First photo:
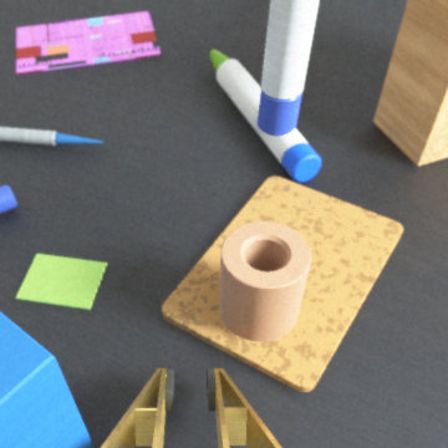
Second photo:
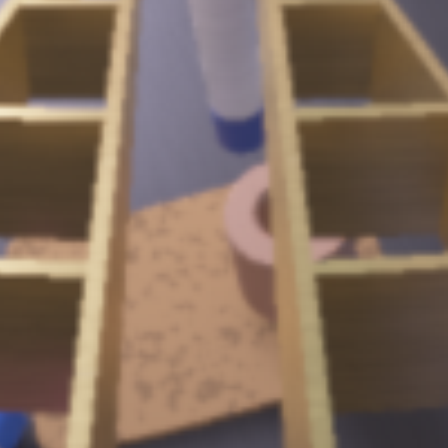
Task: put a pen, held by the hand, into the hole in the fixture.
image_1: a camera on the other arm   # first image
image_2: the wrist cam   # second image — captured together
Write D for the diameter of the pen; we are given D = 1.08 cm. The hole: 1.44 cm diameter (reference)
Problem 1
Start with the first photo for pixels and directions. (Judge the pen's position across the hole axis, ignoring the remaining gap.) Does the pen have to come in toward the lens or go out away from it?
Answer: in

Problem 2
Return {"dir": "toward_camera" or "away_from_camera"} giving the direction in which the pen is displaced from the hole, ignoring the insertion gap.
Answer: {"dir": "away_from_camera"}

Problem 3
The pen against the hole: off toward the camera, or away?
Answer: away

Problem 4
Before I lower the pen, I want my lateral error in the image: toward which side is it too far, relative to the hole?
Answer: The left.

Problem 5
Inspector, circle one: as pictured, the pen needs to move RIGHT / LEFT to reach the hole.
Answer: Right
